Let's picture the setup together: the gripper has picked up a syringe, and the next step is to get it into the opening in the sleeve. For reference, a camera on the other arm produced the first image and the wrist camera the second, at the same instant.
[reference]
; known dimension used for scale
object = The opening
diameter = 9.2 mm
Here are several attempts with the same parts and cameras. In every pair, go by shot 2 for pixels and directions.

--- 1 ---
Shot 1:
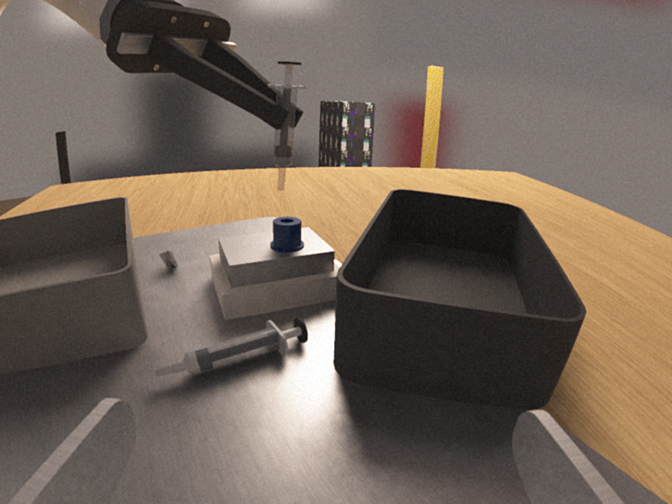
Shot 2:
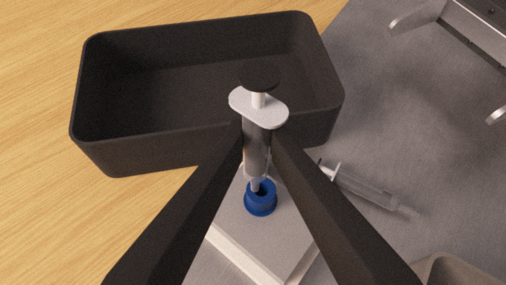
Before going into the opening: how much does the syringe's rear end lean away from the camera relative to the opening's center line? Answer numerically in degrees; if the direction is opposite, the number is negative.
4.1

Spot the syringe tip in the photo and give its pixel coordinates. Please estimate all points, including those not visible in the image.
[254, 188]

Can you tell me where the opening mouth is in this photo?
[261, 189]

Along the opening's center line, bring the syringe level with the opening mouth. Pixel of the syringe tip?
[254, 201]

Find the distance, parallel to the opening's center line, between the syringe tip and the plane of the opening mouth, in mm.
19 mm

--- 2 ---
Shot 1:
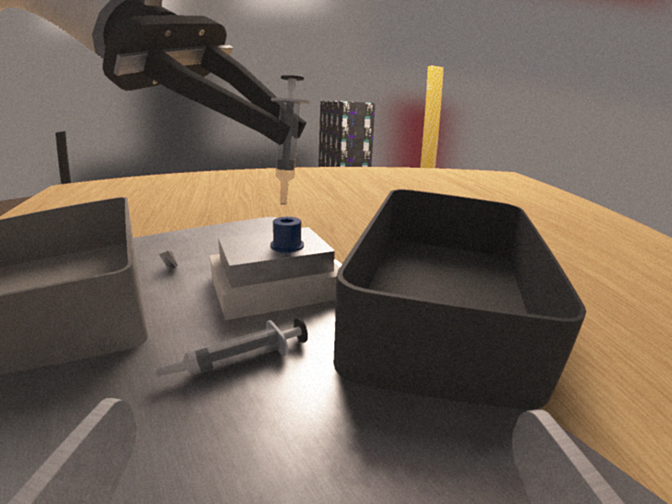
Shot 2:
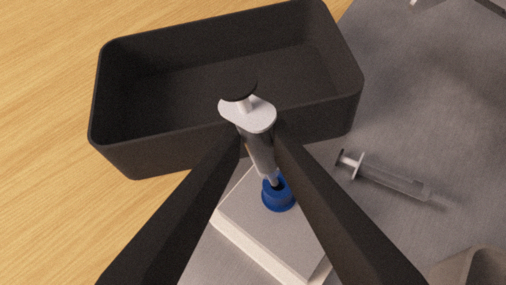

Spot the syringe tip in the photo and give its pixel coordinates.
[274, 182]

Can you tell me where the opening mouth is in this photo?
[277, 183]

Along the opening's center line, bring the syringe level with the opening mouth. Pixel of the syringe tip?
[275, 190]

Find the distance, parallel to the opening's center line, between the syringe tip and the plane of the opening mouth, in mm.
10 mm
